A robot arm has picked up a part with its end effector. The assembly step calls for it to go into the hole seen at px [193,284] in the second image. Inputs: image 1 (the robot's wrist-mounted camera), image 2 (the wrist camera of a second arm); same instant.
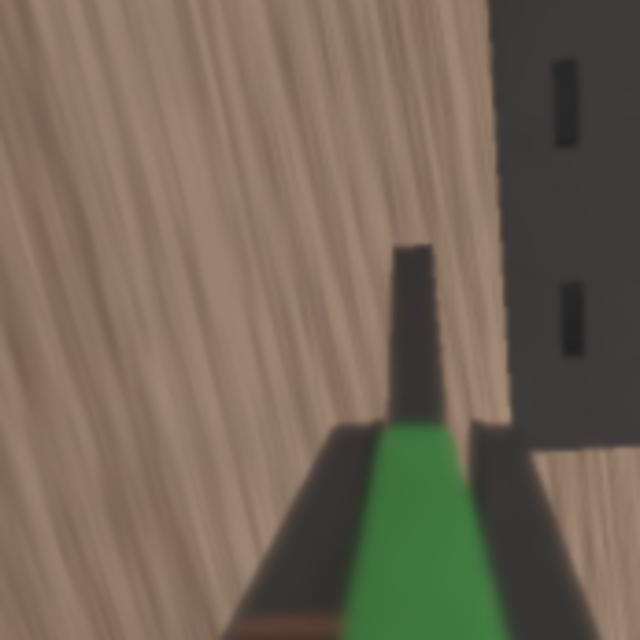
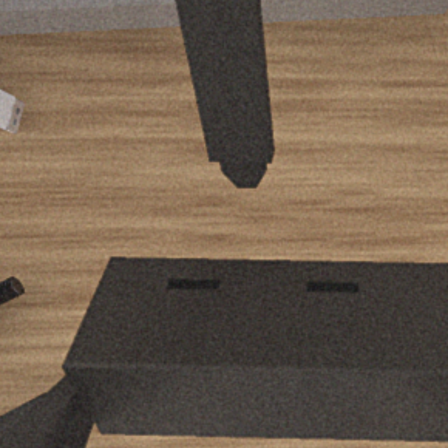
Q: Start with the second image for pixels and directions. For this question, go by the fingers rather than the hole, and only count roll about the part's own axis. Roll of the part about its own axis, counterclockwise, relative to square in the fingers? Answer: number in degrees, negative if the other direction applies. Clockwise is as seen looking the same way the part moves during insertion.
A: 0
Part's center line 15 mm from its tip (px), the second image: (230, 81)
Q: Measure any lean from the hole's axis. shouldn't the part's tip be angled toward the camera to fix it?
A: yes
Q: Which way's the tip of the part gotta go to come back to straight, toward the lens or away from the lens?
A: Toward
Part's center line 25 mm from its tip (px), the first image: (415, 383)
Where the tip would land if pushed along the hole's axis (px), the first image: (417, 259)
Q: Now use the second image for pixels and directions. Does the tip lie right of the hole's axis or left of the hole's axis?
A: Right
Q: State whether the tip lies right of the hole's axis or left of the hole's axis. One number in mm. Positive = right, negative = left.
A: 10.1
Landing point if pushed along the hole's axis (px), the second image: (251, 227)
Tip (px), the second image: (247, 187)
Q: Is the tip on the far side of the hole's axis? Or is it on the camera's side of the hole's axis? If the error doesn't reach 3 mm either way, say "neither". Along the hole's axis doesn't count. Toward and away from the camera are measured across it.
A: Far side
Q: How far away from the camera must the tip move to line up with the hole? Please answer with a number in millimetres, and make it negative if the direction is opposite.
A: -12.9
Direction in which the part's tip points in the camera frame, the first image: [-0.03, -0.46, 0.89]
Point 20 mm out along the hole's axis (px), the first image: (587, 392)
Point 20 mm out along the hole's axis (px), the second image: (162, 146)
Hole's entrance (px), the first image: (572, 319)
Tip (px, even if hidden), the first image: (412, 279)
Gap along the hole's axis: 6.9 mm
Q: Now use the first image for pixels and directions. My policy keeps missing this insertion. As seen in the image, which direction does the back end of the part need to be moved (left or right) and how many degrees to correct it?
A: Left, 4 degrees
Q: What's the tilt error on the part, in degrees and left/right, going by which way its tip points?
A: 4° left
